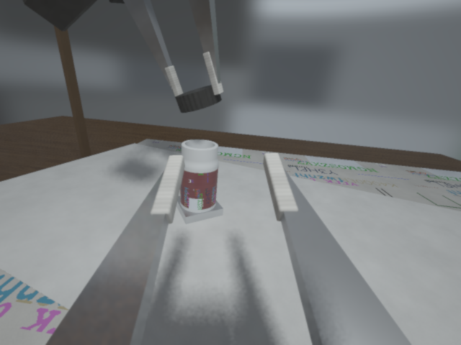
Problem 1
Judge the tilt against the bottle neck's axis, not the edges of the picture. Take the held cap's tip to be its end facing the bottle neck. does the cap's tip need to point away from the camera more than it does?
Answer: no
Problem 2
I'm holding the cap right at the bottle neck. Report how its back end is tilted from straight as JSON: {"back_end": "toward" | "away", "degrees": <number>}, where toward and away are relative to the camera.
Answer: {"back_end": "toward", "degrees": 3}
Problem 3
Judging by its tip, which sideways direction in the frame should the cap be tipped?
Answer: Left
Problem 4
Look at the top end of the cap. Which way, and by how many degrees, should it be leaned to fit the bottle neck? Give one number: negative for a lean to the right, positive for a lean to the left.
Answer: -20°
